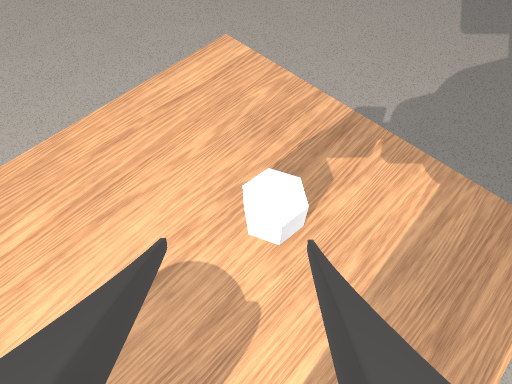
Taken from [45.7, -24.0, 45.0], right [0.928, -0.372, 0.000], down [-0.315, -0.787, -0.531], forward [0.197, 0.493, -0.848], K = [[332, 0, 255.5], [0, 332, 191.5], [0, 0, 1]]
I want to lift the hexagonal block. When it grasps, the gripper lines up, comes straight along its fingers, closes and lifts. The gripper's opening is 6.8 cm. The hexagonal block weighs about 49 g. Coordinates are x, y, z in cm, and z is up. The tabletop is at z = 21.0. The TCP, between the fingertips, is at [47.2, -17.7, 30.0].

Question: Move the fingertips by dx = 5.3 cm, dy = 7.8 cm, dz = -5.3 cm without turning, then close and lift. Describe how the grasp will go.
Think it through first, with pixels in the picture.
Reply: Open fingertips: [226, 159] and [315, 159]
Their height above the table: 3.7 cm
Way in: clear.
Between the pads: nothing. They close 0.4 cm to the side of it.
Answer: The fingers miss it, and close on air.

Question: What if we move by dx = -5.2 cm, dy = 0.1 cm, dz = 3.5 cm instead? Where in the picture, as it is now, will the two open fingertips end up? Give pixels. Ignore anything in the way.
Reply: [6, 251] and [191, 253]

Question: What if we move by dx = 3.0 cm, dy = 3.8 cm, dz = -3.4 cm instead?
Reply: [211, 197] and [316, 198]
